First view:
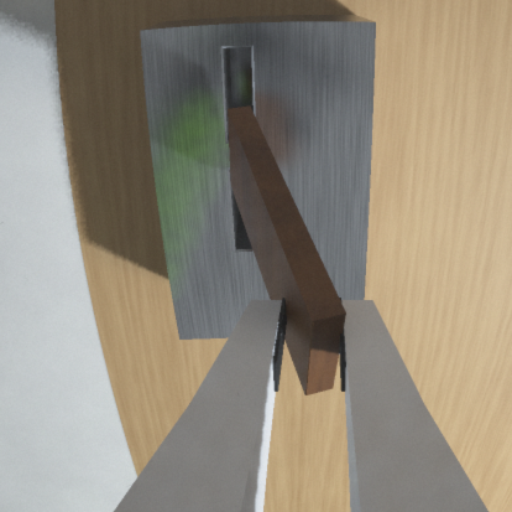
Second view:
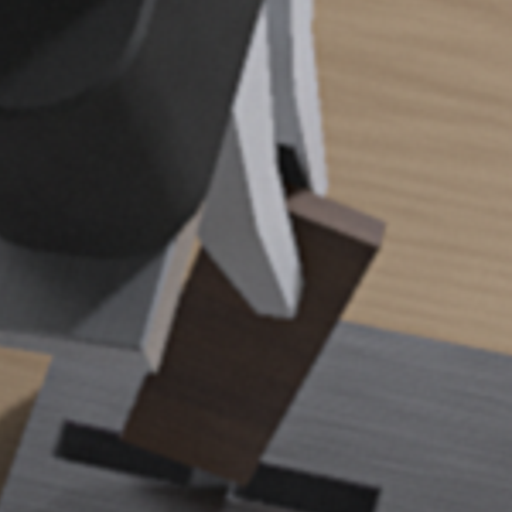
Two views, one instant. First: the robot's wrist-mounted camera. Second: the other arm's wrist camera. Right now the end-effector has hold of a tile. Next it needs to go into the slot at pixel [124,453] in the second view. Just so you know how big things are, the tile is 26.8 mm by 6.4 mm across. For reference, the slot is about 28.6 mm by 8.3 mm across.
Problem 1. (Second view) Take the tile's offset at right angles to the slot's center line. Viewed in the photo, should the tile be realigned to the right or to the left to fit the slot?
Left

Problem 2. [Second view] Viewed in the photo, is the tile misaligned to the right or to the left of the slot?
Right

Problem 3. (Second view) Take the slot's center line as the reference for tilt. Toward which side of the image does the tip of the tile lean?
Left

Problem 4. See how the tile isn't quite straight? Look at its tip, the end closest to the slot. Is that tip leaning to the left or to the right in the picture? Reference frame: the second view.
Left

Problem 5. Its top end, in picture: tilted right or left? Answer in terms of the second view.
right

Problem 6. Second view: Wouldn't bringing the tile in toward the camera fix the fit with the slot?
No

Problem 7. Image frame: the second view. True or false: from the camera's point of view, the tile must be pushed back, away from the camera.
True

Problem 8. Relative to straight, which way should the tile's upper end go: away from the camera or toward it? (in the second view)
Its upper end should go toward the camera.
